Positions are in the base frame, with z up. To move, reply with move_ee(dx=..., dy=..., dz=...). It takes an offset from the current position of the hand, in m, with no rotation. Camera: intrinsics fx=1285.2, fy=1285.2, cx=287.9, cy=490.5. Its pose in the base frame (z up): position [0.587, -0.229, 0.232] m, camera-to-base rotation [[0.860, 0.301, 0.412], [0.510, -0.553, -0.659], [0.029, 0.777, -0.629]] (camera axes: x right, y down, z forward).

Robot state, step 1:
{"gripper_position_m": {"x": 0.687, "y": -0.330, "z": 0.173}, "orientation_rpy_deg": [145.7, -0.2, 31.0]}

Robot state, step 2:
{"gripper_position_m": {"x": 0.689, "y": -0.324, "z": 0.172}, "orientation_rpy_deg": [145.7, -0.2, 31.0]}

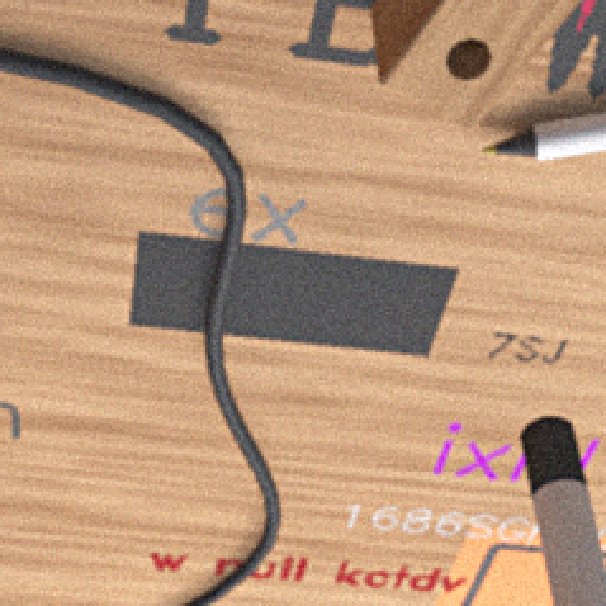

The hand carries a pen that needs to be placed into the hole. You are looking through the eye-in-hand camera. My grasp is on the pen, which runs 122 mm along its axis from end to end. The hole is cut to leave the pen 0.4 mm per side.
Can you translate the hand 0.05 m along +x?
move_ee(dx=0.050, dy=0.000, dz=0.000)
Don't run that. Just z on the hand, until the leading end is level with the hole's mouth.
move_ee(dx=0.000, dy=0.000, dz=-0.089)
